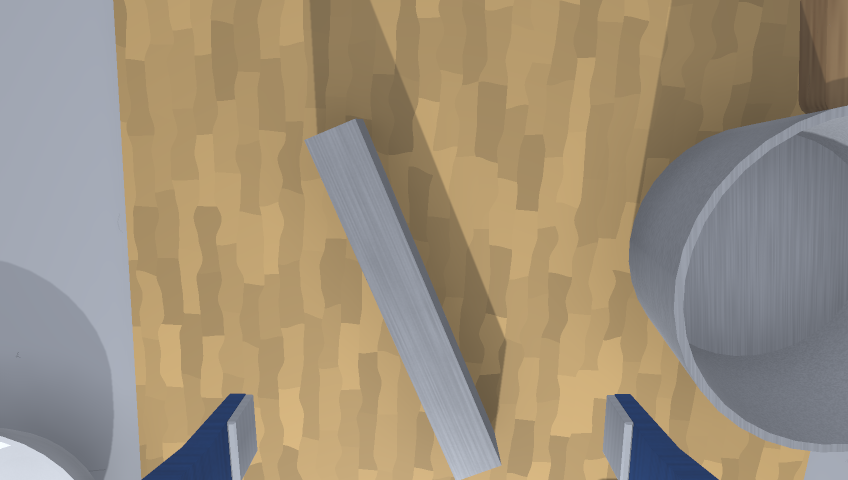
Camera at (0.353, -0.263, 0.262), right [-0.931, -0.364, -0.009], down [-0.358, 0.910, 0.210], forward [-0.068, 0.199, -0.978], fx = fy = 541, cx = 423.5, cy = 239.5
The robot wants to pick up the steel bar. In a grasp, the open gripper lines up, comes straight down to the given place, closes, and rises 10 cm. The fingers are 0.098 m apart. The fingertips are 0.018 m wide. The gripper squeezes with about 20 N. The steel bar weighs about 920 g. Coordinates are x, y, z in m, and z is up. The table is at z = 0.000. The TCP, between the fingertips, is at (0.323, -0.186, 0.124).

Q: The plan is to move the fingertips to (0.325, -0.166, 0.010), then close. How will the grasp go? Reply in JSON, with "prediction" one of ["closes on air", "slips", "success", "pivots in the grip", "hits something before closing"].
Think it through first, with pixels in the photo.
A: Open fingertips: (311, 331) and (509, 331)
Their height above the table: 0.010 m
Way in: clear.
The fingers overlap it by 0.018 m from their tips.
Width at the pads: 0.031 m
Once gripped, the pads press on it about 20° from head-on.
Weight: about 920 g
Center of mass: (410, 303), 0.018 m horizontally from the middle of where it's gripped
That's more twist than the pads can resist.
Answer: {"prediction": "pivots in the grip"}

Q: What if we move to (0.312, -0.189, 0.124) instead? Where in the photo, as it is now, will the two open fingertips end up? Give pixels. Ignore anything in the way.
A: (294, 426) and (642, 427)

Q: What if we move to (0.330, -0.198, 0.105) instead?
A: (266, 350) and (582, 350)

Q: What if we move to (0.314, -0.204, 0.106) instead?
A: (317, 353) and (636, 353)

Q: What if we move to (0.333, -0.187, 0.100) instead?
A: (250, 370) and (554, 370)

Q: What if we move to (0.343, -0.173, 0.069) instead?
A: (239, 357) and (495, 358)

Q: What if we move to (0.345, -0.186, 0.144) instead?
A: (142, 438) and (548, 438)
